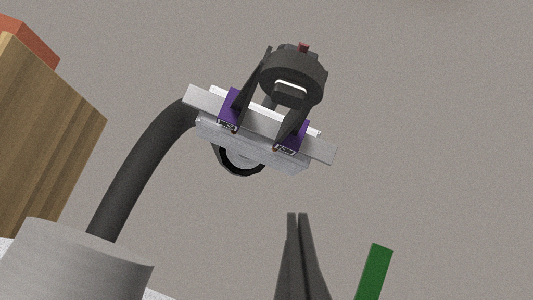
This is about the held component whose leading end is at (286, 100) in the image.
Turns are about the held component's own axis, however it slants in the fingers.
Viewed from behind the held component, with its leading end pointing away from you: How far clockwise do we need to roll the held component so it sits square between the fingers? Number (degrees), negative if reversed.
-4.7
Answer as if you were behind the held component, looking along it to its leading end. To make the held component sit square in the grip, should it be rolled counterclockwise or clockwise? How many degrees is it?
4.7° counterclockwise
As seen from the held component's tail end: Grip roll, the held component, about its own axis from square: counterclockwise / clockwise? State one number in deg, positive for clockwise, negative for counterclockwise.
+4.7
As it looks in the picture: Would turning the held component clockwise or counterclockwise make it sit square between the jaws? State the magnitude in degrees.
4.7° clockwise
